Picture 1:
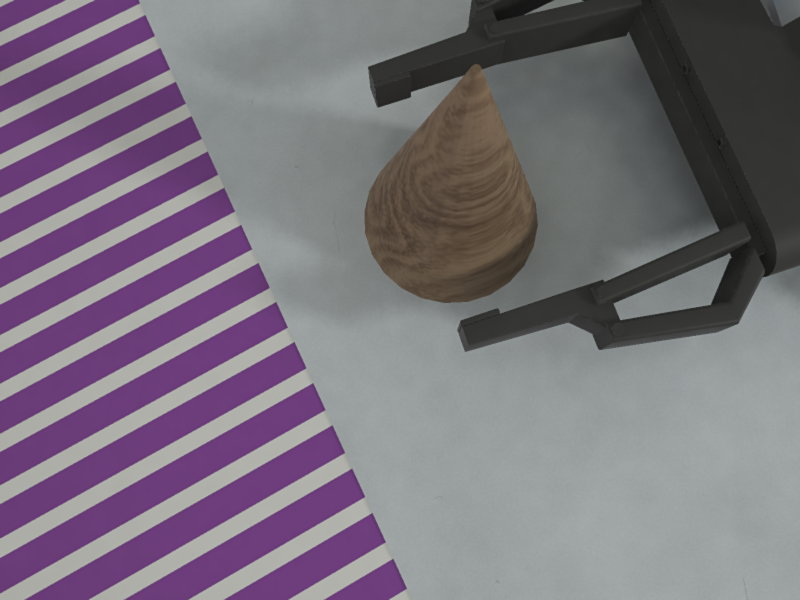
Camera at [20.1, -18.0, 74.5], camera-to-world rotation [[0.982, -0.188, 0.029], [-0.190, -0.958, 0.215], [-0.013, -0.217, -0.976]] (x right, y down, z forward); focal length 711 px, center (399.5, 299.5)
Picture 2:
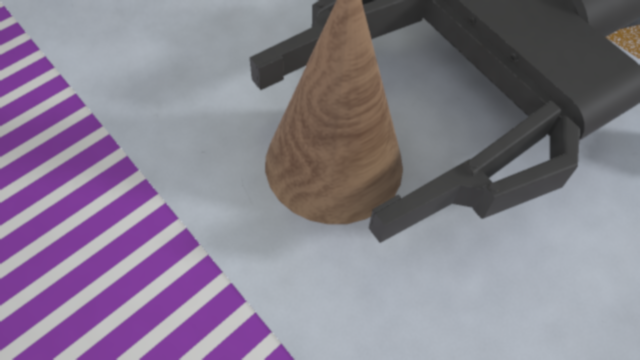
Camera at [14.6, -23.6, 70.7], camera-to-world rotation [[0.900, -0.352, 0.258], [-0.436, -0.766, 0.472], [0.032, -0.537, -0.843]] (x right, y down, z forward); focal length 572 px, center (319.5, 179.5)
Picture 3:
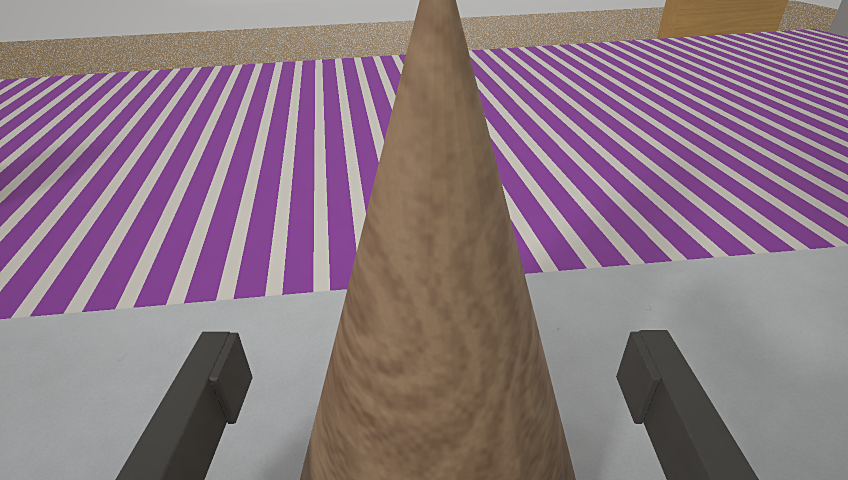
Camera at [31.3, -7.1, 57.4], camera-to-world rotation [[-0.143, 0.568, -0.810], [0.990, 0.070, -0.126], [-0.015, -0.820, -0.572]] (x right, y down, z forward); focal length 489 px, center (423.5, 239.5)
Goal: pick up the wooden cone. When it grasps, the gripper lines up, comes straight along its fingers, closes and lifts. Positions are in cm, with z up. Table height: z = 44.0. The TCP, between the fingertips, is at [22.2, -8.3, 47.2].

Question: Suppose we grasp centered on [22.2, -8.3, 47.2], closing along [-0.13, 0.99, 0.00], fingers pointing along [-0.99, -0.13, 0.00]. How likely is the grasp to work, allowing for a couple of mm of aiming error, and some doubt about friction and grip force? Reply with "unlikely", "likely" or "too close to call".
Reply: likely
